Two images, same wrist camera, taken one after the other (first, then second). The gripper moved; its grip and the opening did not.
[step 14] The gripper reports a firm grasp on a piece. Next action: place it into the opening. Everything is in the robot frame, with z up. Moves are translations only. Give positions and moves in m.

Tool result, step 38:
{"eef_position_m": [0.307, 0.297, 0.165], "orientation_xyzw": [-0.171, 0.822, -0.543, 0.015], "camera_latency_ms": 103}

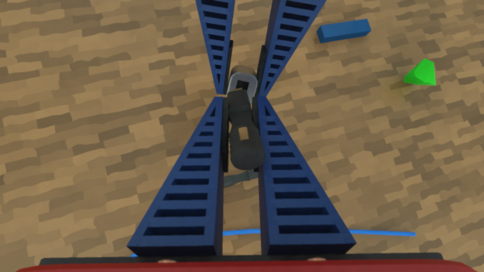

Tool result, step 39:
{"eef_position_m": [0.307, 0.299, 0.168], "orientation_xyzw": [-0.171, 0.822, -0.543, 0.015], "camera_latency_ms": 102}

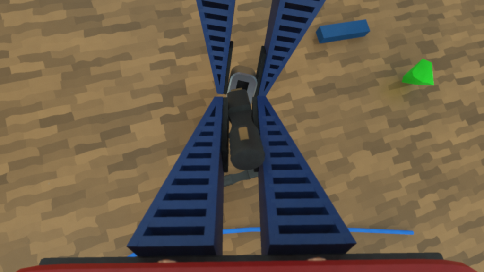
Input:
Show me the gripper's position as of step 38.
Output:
[0.307, 0.297, 0.165]
